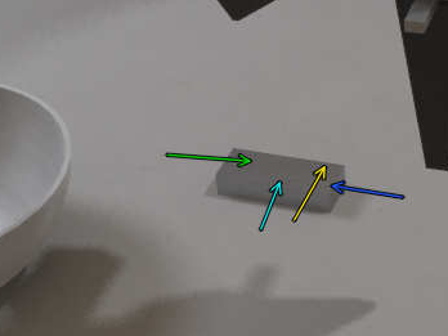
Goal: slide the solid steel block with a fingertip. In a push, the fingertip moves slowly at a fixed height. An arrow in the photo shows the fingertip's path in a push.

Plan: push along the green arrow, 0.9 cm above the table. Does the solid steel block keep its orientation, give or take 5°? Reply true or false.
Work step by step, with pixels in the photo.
The push goes from (167, 154) to (249, 161).
In the photo, it goes mostly right.
The center of mass is at (280, 179).
The push's line passes above the center of mass.
Pushing right, above the center of mass, turns it clockwise.
Answer: false
